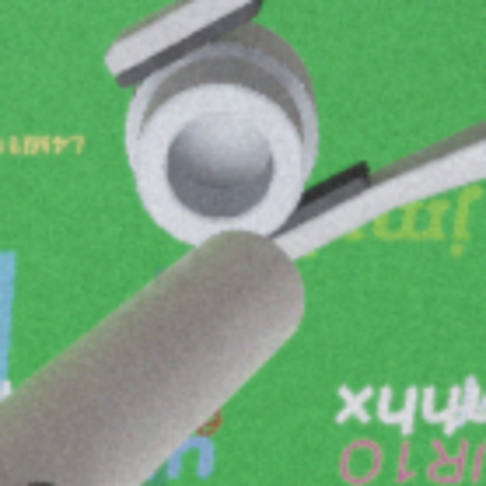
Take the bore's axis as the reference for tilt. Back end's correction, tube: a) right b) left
a
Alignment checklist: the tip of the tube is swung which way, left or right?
right
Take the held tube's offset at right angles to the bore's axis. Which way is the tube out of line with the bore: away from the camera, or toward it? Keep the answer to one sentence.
It is out of line toward the camera.
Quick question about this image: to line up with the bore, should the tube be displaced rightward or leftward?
It should be displaced leftward.
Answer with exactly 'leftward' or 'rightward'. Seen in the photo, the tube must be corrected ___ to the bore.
leftward
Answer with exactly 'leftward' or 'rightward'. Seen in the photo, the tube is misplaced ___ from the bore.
rightward
